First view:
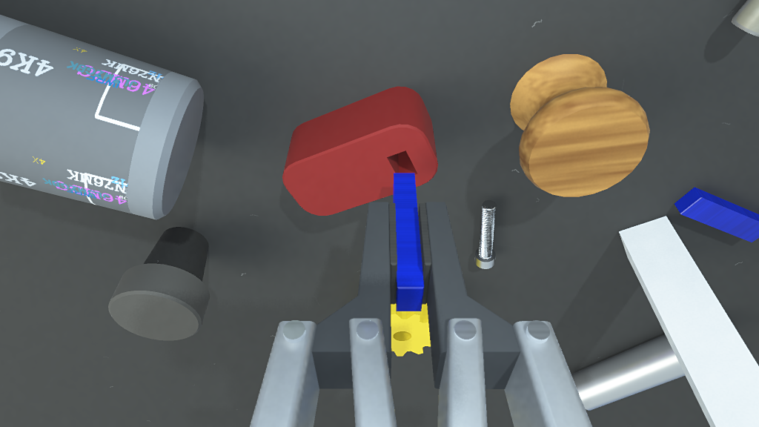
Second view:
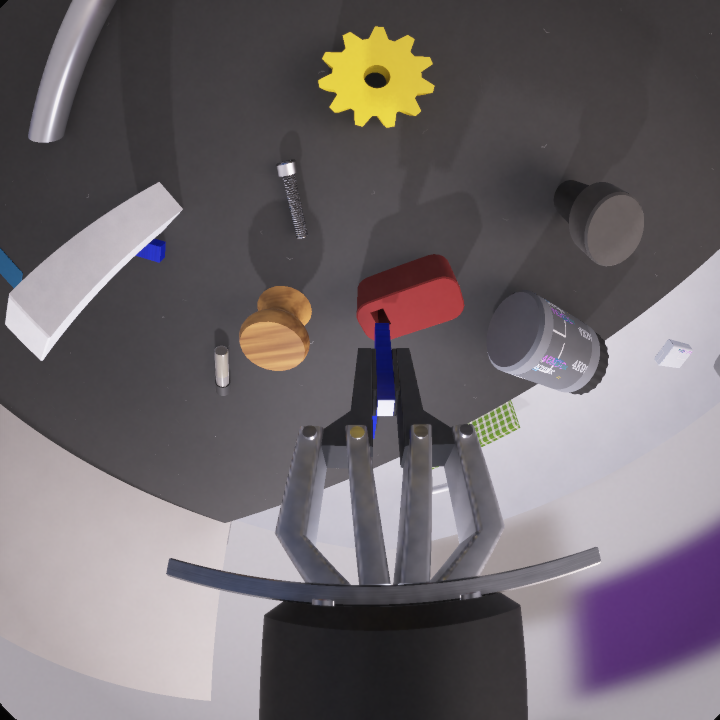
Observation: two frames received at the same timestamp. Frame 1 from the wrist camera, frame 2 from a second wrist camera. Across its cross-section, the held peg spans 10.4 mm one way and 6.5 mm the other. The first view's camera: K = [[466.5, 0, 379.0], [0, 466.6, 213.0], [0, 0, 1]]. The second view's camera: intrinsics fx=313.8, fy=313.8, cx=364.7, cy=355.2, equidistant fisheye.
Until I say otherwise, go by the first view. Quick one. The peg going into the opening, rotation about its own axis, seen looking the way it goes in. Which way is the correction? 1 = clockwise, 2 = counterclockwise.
2
